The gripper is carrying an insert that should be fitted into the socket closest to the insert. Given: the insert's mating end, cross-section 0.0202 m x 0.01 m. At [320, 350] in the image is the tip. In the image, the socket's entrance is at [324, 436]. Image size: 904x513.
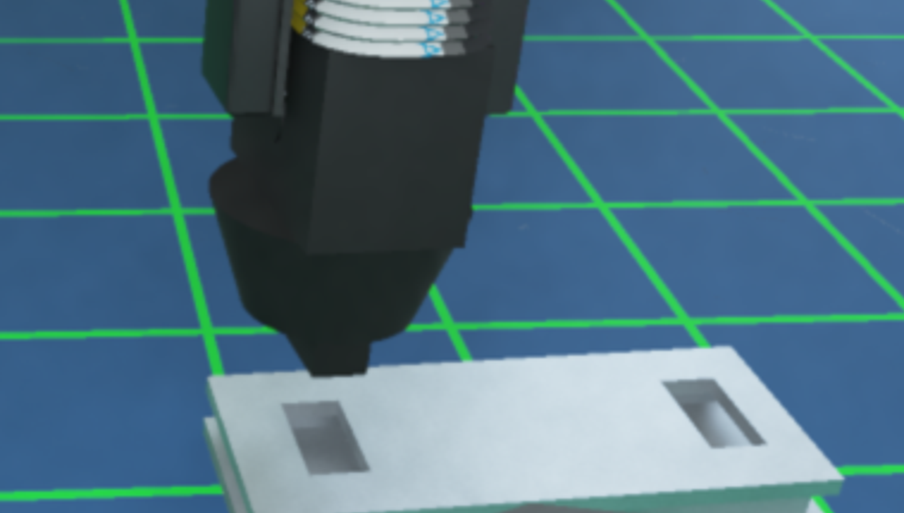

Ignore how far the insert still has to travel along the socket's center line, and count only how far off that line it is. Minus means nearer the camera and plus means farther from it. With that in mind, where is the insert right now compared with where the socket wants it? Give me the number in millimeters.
+6.7 mm
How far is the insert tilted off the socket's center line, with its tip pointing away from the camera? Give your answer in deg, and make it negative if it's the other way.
-5
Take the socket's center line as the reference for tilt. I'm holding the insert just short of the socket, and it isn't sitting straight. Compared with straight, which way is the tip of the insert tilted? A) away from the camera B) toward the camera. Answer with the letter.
B
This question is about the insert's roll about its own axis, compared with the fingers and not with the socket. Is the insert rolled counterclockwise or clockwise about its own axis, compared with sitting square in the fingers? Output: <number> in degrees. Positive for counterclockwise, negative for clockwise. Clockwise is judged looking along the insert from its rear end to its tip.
3
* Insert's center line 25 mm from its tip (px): [336, 222]
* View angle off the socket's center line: 54°
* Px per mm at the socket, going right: 5.7
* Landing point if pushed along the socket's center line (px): [313, 412]
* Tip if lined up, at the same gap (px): [332, 373]
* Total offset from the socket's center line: 7.2 mm
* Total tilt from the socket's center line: 5°
